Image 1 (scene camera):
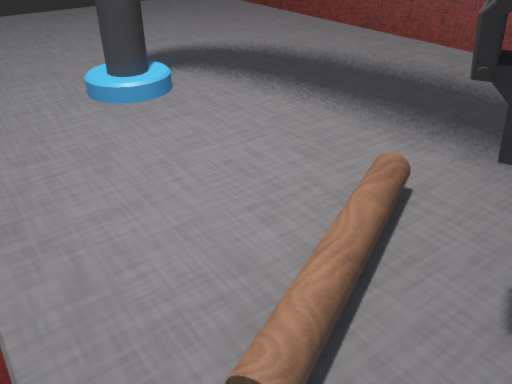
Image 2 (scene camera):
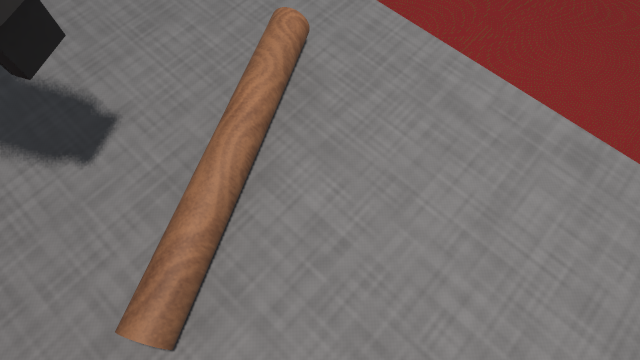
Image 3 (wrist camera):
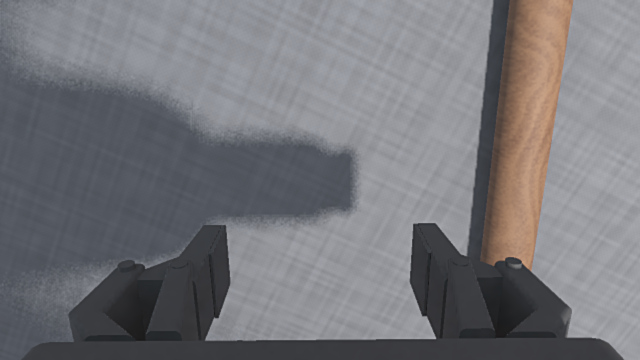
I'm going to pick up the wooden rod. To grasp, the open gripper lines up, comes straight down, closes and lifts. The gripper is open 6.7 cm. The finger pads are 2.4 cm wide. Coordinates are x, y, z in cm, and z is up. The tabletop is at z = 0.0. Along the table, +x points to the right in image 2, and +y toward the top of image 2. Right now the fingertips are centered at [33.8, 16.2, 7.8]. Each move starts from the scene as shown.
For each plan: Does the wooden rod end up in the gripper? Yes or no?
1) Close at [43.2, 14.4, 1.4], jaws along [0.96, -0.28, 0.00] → Yes
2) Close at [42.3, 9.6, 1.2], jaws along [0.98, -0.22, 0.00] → Yes
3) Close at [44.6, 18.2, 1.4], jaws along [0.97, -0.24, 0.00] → Yes
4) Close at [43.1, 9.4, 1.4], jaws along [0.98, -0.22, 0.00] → Yes
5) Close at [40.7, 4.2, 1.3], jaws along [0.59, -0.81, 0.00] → No
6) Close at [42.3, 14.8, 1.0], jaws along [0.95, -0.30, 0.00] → Yes
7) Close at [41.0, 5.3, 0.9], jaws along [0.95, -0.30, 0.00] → Yes
